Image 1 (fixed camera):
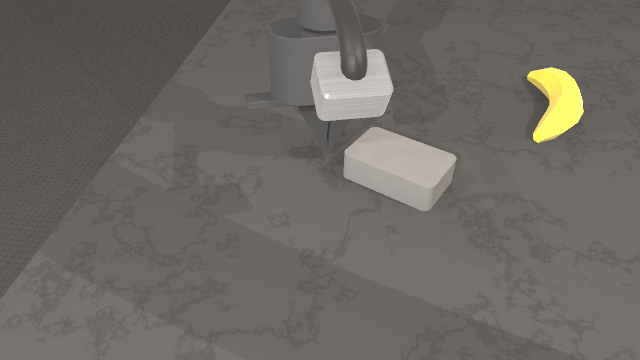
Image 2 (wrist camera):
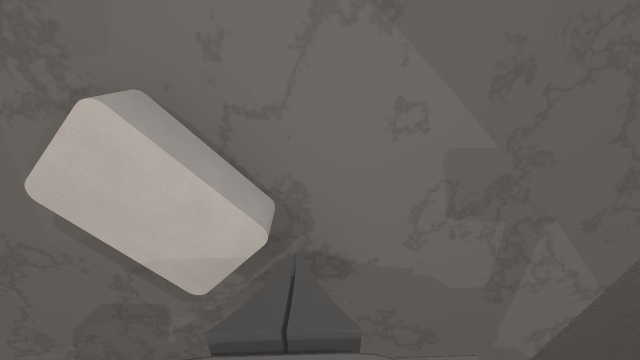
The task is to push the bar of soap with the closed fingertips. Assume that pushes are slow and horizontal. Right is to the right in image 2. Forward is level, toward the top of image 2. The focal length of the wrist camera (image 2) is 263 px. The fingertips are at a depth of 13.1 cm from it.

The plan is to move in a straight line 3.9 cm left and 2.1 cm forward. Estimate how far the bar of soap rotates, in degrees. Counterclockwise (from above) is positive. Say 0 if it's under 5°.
-8

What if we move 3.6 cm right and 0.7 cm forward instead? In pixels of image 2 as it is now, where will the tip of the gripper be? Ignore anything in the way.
(369, 251)
